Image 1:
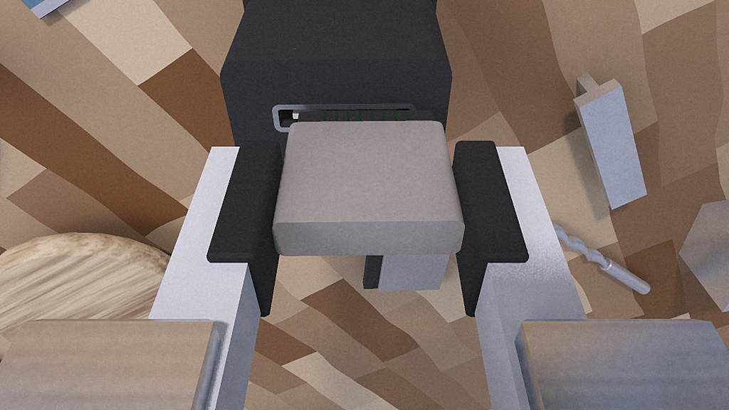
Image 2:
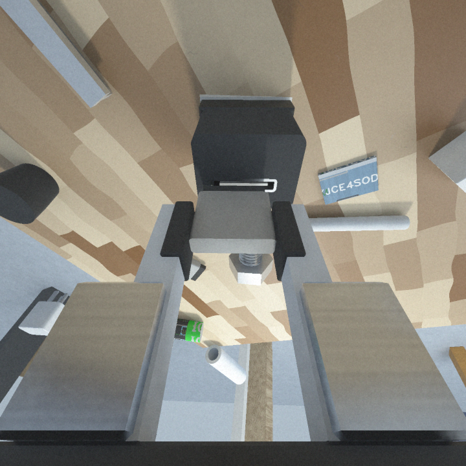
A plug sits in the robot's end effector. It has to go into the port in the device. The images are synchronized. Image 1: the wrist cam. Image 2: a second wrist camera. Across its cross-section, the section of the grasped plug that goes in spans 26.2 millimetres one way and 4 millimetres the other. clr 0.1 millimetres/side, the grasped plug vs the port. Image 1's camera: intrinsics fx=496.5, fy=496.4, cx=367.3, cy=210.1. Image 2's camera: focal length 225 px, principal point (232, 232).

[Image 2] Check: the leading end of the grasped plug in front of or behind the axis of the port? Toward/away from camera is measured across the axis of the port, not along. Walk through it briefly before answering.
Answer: Image 2: leading end at (233, 189), port at (243, 185)
Image 1: leading end at (366, 118), port at (344, 118)
Let g be the gap along the axis, d the offset away from image 2's camera, and s the offset to the right in image 2
s ≈ -4.3 mm
In image 2 it looks 1.5 mm out along the axis: 0.54 g + 0.84 d + 0.03 s = 1.5
In image 1 it looks 0.0 mm out along the axis: 0.55 g - 0.83 d + 0.07 s = 0.0
Solving: g = 1.8 mm, d = 0.8 mm
Answer: behind

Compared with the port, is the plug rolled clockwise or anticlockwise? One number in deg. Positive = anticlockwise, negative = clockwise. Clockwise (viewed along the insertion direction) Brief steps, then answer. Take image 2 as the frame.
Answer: Across its leading end, its midline runs from (203, 189) to (263, 189)
Matched to the port, that would run from (203, 189) to (263, 189)
So it's rolled about 0°
Answer: 0
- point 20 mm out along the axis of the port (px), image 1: (342, 183)
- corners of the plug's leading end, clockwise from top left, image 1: (298, 110), (433, 109), (431, 126), (300, 127)
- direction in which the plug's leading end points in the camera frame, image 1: [-0.01, -0.68, 0.73]
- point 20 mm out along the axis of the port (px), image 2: (244, 214)
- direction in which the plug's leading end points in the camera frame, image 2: [0.01, -0.71, 0.70]
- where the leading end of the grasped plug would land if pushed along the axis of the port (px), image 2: (233, 187)
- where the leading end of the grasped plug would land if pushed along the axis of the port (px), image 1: (365, 113)

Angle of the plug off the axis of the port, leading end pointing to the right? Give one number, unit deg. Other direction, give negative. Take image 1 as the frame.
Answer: 0
